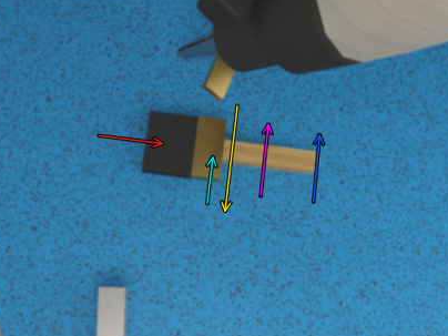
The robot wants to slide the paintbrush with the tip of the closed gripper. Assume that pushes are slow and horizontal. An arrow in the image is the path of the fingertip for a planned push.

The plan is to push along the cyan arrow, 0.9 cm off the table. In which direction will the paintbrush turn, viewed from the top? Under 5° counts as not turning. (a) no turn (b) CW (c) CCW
a
